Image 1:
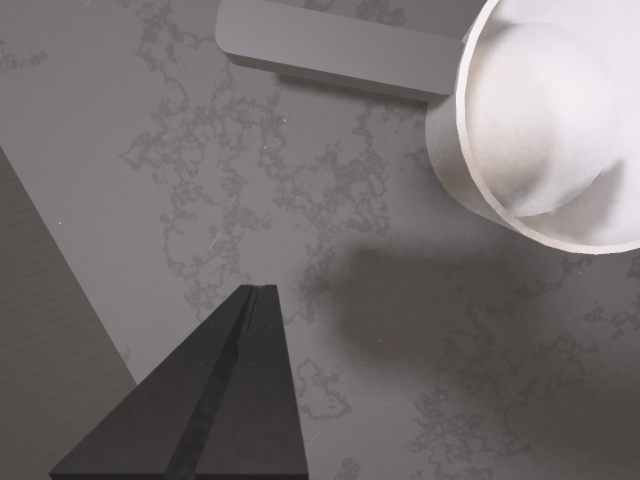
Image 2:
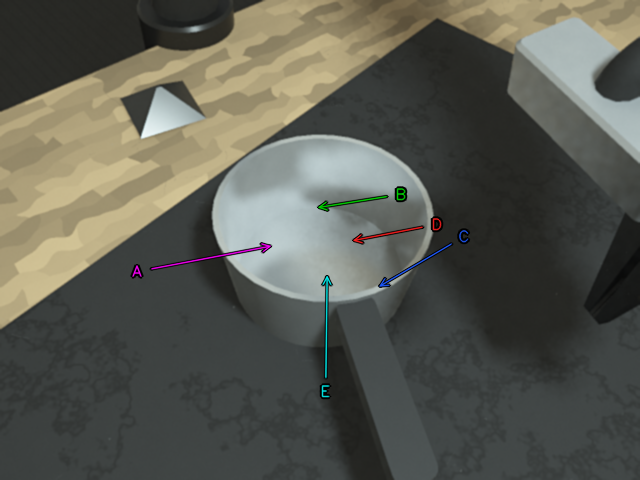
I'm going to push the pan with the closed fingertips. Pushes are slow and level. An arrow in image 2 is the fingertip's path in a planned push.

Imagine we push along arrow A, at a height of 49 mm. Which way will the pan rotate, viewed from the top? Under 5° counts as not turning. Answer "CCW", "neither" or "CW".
neither
